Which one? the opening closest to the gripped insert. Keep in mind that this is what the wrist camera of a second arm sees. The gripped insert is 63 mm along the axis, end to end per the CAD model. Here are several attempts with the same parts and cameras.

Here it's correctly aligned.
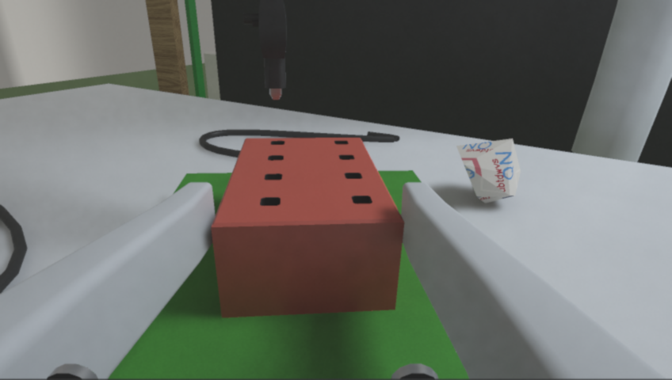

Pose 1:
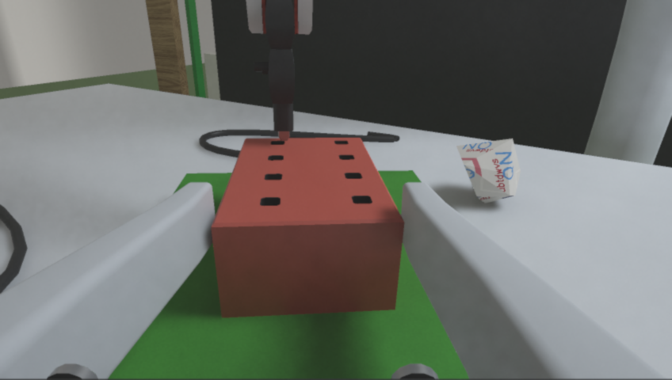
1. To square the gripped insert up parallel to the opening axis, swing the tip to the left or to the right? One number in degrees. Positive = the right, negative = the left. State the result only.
0.0
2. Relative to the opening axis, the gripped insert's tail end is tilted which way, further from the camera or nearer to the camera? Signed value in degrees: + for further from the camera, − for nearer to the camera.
2.2
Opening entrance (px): [277, 142]
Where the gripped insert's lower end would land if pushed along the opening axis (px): [284, 143]
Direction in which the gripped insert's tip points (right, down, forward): [-0.02, 0.93, 0.37]

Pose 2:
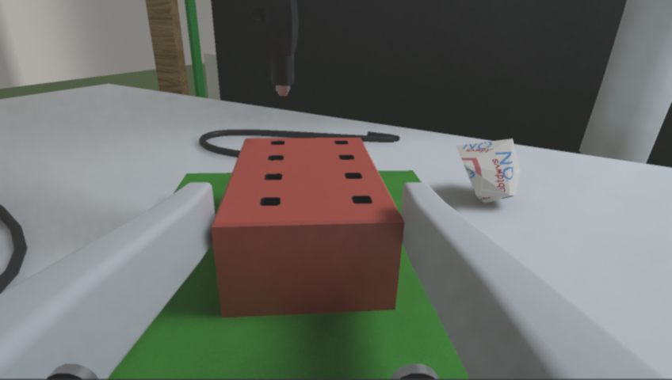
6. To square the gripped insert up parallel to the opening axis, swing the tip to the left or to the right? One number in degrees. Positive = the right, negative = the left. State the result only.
0.7
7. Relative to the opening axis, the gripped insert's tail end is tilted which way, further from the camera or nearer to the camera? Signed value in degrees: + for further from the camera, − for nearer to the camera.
-4.9
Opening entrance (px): [277, 142]
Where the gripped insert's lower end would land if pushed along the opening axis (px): [284, 143]
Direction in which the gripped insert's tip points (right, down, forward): [-0.05, 0.87, 0.48]

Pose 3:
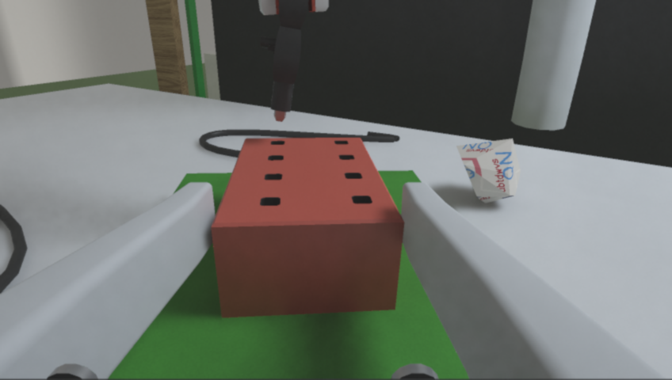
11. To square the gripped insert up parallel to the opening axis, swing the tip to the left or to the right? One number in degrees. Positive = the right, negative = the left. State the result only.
8.8
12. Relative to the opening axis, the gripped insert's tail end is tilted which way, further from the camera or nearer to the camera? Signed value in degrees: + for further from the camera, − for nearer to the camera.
2.3
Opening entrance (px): [277, 142]
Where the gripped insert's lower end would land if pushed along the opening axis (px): [279, 142]
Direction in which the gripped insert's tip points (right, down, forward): [-0.17, 0.92, 0.35]

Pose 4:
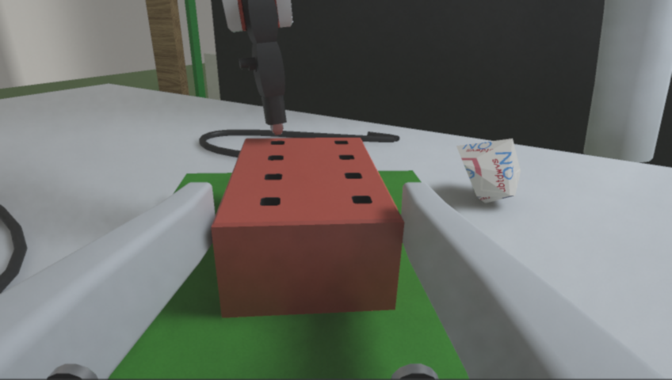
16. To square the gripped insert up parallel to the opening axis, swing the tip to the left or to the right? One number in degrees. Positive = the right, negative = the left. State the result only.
-6.2
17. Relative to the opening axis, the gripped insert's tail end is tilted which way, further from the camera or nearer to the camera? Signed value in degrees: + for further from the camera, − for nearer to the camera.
5.8
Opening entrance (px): [277, 142]
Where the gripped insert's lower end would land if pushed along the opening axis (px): [278, 141]
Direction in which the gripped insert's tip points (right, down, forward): [0.10, 0.94, 0.33]

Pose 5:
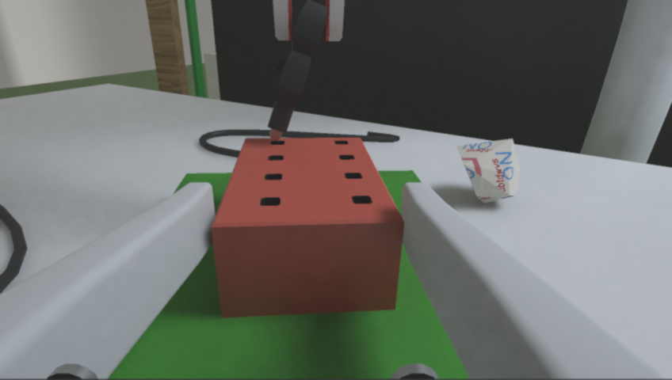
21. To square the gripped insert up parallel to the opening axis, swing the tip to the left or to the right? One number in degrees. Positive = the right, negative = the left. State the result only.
19.5
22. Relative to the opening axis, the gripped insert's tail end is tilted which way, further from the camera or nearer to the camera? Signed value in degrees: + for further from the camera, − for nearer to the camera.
6.3
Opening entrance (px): [277, 142]
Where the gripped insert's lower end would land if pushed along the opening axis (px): [273, 143]
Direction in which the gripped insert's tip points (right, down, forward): [-0.34, 0.91, 0.24]

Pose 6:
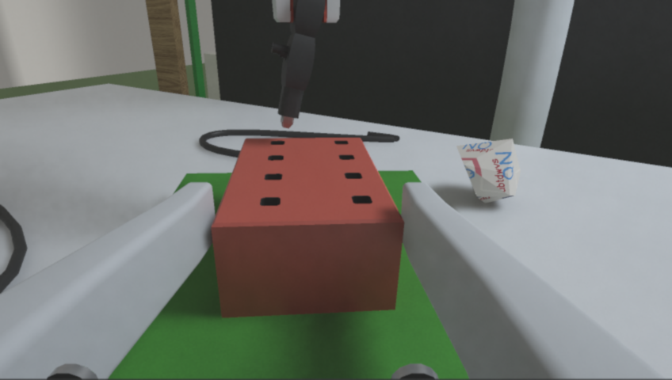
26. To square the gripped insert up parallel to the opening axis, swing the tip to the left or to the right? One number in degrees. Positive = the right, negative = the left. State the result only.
12.1
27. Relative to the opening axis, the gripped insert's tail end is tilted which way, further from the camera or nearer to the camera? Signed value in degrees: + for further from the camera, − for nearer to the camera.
8.7
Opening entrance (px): [277, 142]
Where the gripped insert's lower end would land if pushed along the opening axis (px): [286, 143]
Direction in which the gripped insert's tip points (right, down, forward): [-0.21, 0.95, 0.23]

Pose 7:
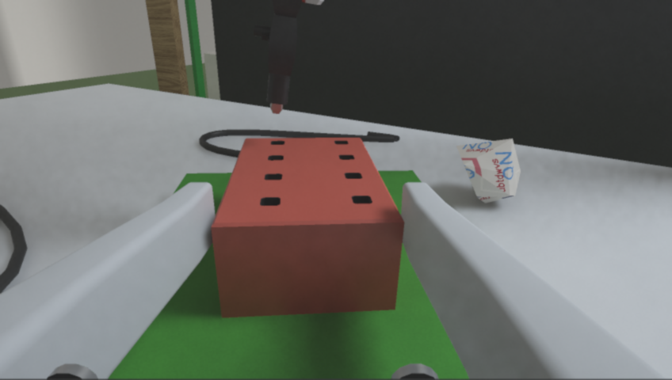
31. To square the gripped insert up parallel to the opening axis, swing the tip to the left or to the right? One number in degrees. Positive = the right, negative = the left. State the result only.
7.6
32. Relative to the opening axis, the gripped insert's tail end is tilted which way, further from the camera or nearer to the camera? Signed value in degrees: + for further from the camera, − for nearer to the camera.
-3.4
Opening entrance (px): [277, 142]
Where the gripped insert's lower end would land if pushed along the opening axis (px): [277, 145]
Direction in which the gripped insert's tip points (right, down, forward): [-0.16, 0.88, 0.44]
